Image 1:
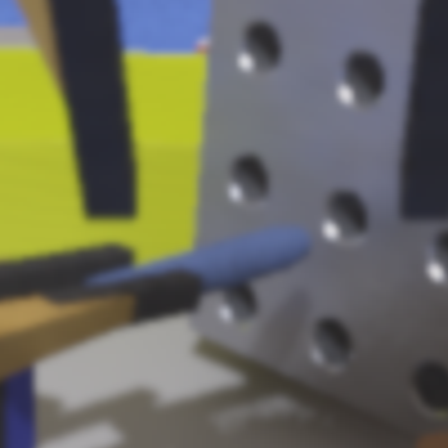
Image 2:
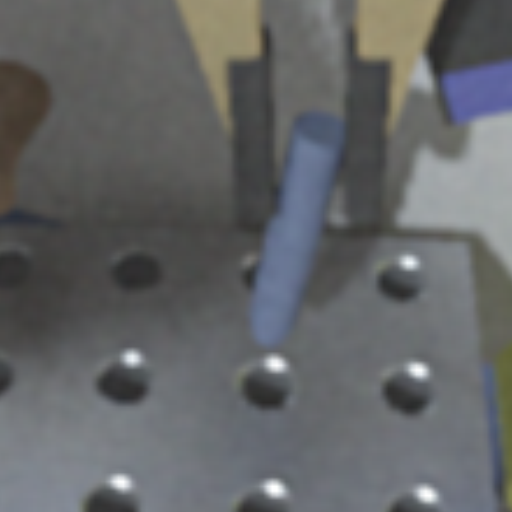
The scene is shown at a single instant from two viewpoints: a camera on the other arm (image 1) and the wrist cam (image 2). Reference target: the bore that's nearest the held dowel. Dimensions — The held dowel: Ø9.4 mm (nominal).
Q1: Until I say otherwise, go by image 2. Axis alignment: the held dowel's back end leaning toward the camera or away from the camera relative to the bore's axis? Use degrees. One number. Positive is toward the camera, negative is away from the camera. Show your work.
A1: Tip at (269, 334)
50 mm back along its center line: (319, 134)
If it were straight, that would be at (282, 151)
The difference has a component of 22.0 px away from the camera
At about 4.28 px/mm, that's 22.0 / 4.28 = 5.1 mm
Its back end leans asin(5.1 / 50) = 6° that way, so its tip points toward the camera
Answer: -6

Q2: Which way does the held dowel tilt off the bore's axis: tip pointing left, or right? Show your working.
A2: Tip at (269, 334)
50 mm back along its center line: (319, 134)
If it were straight, that would be at (282, 151)
The difference has a component of 36.4 px right
At about 6.22 px/mm, that's 36.4 / 6.22 = 5.9 mm
Its back end leans asin(5.9 / 50) = 7° that way, so its tip points left
Answer: Left

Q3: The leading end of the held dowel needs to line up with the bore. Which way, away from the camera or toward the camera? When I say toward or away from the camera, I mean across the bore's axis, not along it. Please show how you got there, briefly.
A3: Image 2: tip at (269, 334), bore at (266, 385)
Image 1: tip at (302, 241), bore at (345, 216)
Let g be the gap along the axis, d the offset away from image 2's camera, and s the offset to the right in image 2
s ≈ -0.3 mm
In image 2 it looks 9.8 mm out along the axis: 0.55 g + 0.84 d = 9.8
In image 1 it looks 2.7 mm across the axis (down is positive): 0.87 d - 0.48 s = 2.7
Solving: g = 13.3 mm, d = 2.9 mm
Answer: Toward
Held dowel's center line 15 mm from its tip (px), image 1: (245, 258)
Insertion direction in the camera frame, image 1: [0.69, -0.28, 0.66]
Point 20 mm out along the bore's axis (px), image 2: (270, 327)
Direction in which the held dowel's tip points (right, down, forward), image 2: [-0.19, 0.60, 0.78]
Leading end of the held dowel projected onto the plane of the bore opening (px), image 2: (266, 373)
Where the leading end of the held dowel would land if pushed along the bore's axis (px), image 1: (344, 230)
